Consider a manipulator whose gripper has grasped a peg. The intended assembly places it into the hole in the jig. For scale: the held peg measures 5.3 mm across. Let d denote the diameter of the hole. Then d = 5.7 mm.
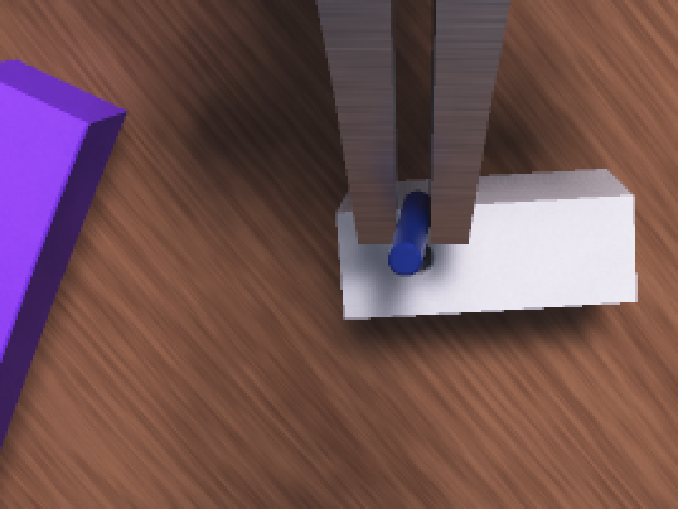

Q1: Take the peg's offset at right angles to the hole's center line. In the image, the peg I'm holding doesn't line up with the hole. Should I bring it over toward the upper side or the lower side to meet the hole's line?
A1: lower

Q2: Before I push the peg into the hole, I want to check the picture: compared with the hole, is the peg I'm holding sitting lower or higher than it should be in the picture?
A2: higher

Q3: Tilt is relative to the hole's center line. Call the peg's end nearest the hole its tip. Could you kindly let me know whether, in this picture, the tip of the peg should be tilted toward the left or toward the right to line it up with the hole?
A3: The tip should be tilted toward the left.

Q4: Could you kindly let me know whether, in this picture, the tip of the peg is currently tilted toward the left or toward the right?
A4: The tip is tilted toward the right.

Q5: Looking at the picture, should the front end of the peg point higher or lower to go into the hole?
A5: lower

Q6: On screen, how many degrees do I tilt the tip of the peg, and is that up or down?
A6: 5.7°, down

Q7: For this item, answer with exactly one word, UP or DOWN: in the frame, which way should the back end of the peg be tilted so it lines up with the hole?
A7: UP
